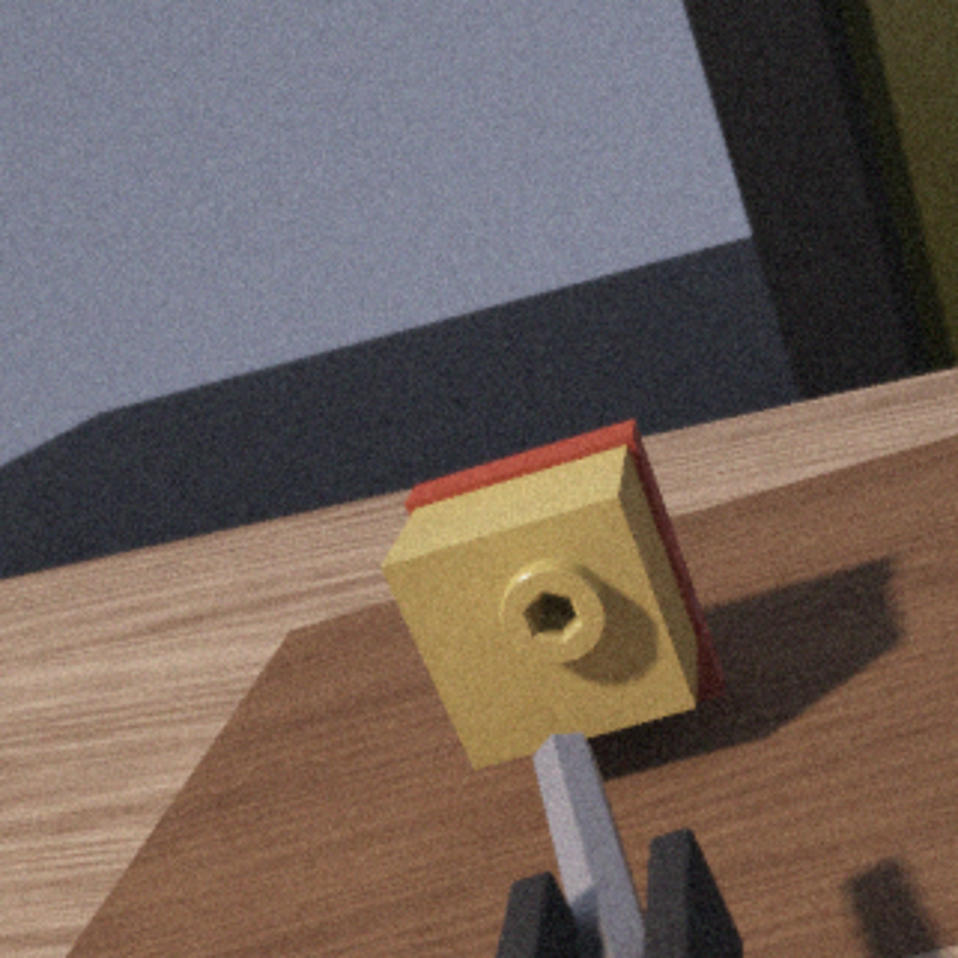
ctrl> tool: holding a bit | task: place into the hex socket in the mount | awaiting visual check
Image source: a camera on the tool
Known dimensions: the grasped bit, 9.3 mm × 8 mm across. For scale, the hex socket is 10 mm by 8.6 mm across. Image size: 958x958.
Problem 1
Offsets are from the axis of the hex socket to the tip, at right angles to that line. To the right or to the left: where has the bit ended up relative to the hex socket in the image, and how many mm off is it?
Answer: To the right, 6.5 mm
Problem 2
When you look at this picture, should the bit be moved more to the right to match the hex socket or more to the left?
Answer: left
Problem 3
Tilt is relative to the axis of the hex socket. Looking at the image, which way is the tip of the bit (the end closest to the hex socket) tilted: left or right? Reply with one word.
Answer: left
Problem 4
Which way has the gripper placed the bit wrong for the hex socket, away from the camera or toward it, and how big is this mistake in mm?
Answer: Toward the camera, 9.5 mm.
